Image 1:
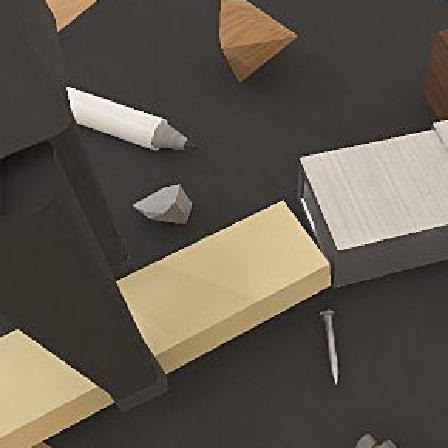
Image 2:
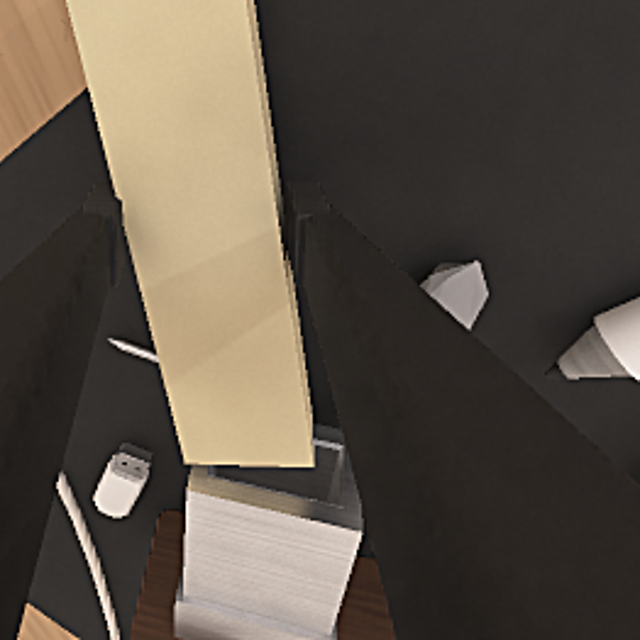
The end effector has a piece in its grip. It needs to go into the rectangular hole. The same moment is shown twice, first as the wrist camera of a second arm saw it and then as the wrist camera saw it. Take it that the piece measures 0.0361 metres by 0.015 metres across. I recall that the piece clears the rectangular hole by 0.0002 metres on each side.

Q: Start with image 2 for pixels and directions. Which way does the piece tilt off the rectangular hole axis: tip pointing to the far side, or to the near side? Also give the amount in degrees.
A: 4 deg to the near side
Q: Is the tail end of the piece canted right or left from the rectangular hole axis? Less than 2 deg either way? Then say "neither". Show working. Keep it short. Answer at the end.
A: Tip at (250, 440)
50 mm back along its center line: (223, 303)
If it were straight, that would be at (264, 319)
The difference has a component of 44.1 px left
At about 3.97 px/mm, that's 44.1 / 3.97 = 11.1 mm
Its tail end leans asin(11.1 / 50) = 13° that way, so its tip points right
=> Left
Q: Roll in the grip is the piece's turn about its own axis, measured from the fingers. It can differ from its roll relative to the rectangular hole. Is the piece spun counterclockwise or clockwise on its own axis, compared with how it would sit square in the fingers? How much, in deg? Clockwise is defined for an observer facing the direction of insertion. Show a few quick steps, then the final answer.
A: Across its tip, its midline runs from (189, 438) to (313, 441)
Square in the fingers, that would run from (188, 447) to (312, 432)
So it's rolled about 8° clockwise
=> 8 deg clockwise
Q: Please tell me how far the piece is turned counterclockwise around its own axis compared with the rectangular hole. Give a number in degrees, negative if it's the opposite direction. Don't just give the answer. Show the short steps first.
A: Across its tip, its midline runs from (189, 438) to (313, 441)
Matched to the rectangular hole, that would run from (190, 435) to (313, 444)
So it's rolled about 3° counterclockwise
=> 3
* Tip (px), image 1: (306, 241)
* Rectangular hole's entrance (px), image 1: (315, 221)
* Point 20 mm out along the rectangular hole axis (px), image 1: (268, 232)
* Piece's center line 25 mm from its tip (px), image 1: (251, 270)
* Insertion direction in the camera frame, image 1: [0.96, -0.18, 0.22]
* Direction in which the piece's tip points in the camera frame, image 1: [0.87, -0.38, 0.31]
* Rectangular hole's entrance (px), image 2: (276, 460)
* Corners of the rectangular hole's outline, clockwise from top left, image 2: (220, 421), (340, 448), (340, 504), (210, 473)
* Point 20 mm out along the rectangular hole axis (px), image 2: (283, 418)
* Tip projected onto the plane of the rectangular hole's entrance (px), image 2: (248, 453)
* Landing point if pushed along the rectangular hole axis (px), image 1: (322, 238)
